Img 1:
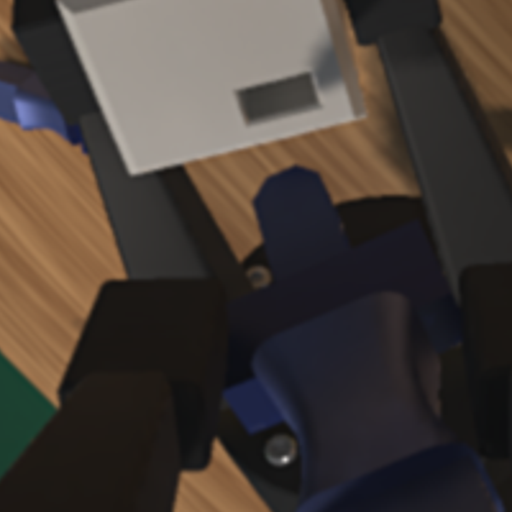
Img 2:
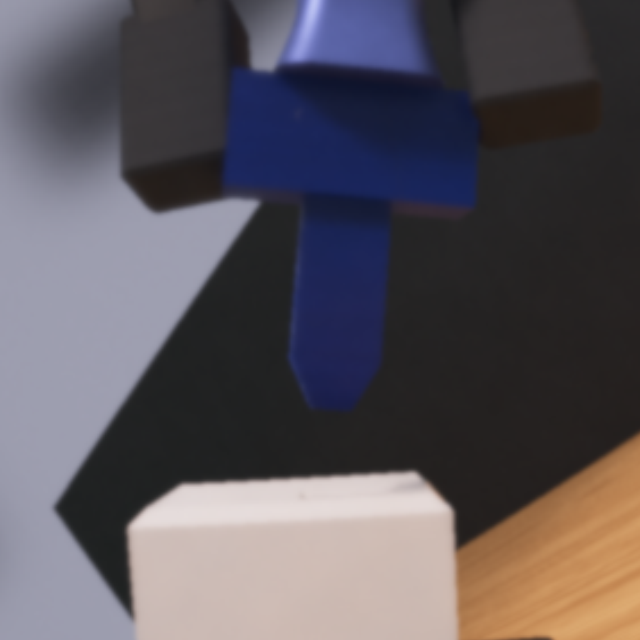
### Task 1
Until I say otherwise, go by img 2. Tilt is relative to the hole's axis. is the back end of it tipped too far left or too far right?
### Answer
right
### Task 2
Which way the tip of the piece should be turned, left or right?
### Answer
It should be turned to the right.
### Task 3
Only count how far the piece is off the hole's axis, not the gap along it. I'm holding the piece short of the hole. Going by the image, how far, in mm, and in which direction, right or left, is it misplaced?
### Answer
1.1 mm, left
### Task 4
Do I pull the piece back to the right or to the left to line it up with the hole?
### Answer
right
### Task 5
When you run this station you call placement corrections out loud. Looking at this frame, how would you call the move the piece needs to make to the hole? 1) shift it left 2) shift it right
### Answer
2
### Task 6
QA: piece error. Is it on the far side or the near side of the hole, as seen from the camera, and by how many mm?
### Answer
Near side, 4.0 mm
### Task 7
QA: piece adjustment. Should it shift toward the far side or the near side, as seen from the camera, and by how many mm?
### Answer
Far side, 4.0 mm
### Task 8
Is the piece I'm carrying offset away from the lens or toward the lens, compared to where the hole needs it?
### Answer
It's offset toward the lens.
